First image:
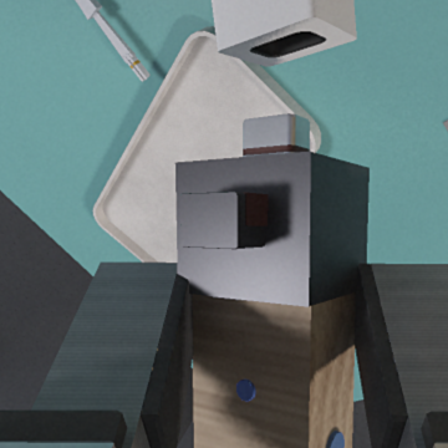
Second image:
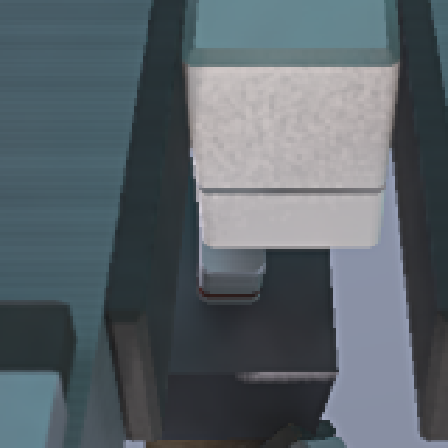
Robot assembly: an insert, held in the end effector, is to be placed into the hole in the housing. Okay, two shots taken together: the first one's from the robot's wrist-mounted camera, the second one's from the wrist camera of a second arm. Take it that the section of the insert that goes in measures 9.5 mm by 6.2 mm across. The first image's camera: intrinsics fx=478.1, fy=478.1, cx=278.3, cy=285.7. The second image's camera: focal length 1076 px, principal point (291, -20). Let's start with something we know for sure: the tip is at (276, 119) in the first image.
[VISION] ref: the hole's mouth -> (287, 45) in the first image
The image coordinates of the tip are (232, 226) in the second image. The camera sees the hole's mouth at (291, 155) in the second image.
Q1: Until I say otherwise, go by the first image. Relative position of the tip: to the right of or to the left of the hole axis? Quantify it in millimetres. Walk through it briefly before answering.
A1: Tip at (276, 119), hole at (287, 45)
Gap along the axis ≈ 11.9 mm
Pushed straight in, it lands at (267, 37)
Its miss has a component of 19.6 px to the left
Scale that way ≈ 6.47 px/mm
Offset = 19.6 / 6.47 = 3.0 mm
Answer: Left, 3.0 mm
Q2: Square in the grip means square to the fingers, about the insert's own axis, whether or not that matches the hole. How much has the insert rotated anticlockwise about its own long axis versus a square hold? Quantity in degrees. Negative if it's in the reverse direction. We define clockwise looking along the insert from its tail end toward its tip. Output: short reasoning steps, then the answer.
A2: Across its tip, its midline runs from (252, 122) to (301, 116)
Square in the fingers, that would run from (247, 119) to (305, 120)
So it's rolled about 32° anticlockwise
Answer: 32
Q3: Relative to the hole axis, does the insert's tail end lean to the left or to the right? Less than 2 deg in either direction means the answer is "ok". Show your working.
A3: Tip at (276, 119)
50 mm back along its center line: (274, 428)
If it were straight, that would be at (308, 421)
The difference has a component of 34.0 px to the left
At about 5.87 px/mm, that's 34.0 / 5.87 = 5.8 mm
Its tail end leans asin(5.8 / 50) = 7° that way, so its tip points to the right
Answer: Left
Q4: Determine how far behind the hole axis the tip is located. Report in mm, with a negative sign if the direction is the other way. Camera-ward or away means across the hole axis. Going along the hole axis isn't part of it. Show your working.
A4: The first image: tip at (276, 119), hole at (287, 45)
The second image: tip at (232, 226), hole at (291, 155)
Let g be the gap along the axis, d the offset away from the first image's camera, and s the offset to the right in the first image
s ≈ -3.0 mm
In the first image it looks 10.0 mm out along the axis: 0.96 g + 0.29 d + 0.01 s = 10.0
In the second image it looks -5.6 mm across the axis (right is positive): 0.85 d + 0.53 s = -5.6
Solving: g = 11.9 mm, d = -4.7 mm
Answer: -4.7
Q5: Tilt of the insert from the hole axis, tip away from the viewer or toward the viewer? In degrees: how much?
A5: Away, 3 deg
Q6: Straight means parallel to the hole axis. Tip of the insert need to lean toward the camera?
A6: Yes
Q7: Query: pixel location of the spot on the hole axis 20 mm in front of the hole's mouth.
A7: (300, 173)
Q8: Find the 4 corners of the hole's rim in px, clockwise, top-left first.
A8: (246, 50), (304, 29), (328, 40), (273, 58)
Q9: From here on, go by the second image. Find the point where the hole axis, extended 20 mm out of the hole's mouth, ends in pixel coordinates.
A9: (291, 270)
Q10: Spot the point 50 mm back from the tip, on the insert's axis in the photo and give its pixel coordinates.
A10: (211, 402)
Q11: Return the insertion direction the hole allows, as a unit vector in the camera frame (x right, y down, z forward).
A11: [0.00, -0.70, -0.72]
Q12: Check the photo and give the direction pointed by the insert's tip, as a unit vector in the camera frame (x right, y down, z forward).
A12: [0.10, -0.64, -0.77]
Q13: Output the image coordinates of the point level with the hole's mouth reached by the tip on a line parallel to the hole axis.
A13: (227, 154)
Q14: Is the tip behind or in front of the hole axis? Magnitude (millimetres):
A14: Behind, 0.4 mm
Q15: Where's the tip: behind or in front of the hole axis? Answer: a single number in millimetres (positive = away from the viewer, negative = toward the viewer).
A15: 0.4
